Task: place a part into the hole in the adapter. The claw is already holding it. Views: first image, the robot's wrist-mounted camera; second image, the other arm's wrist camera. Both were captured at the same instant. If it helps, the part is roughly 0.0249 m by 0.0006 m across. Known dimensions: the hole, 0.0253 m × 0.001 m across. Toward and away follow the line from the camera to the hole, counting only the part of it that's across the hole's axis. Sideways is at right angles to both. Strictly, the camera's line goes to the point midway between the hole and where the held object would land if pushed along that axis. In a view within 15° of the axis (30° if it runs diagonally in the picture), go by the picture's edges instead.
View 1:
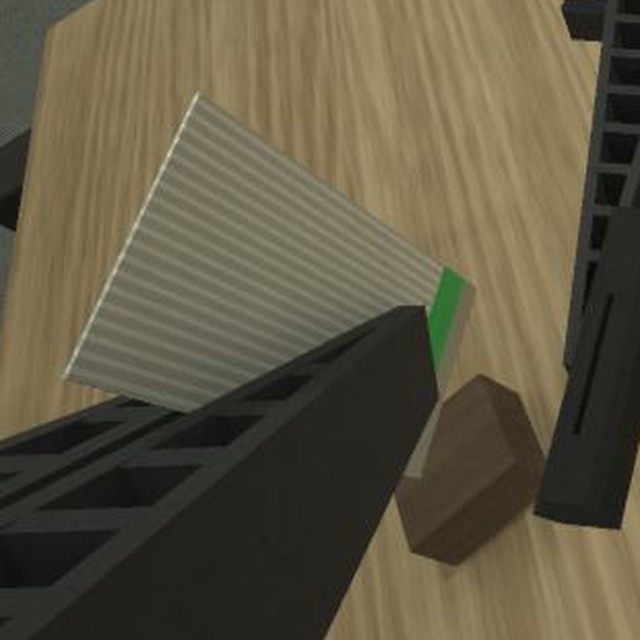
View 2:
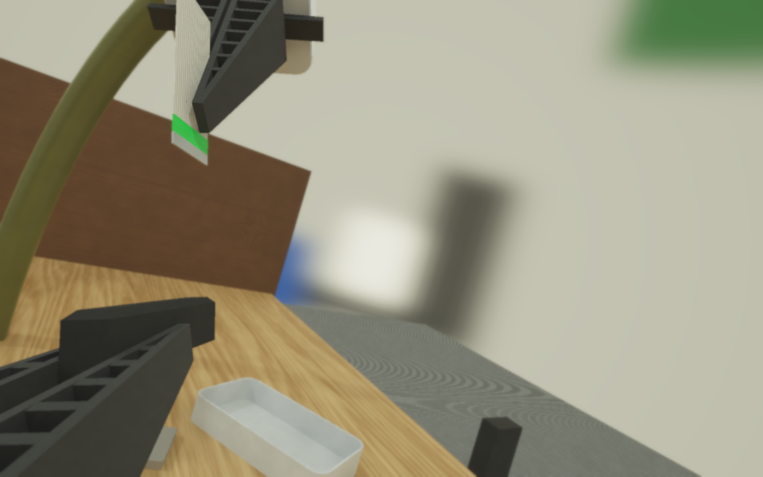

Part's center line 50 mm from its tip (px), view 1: (207, 261)
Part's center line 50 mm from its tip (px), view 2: (194, 24)
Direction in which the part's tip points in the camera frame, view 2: [0.03, 0.99, -0.11]
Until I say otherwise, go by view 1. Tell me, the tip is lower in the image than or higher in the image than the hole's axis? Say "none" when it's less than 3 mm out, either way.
Lower
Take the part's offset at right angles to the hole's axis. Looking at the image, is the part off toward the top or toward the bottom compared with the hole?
It's off toward the bottom of the image.
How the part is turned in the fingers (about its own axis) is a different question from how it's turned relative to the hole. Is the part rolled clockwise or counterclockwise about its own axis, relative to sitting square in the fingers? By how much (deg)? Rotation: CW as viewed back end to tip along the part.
Clockwise, 7.7 degrees
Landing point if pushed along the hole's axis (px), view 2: (188, 298)
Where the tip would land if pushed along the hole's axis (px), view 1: (571, 447)
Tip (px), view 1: (447, 379)
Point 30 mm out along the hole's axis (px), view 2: (166, 205)
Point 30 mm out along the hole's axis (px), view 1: (535, 314)
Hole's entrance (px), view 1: (593, 362)
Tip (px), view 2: (190, 155)
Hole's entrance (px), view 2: (163, 301)
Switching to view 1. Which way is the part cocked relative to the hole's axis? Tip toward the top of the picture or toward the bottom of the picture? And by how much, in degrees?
Up, 1.3 degrees
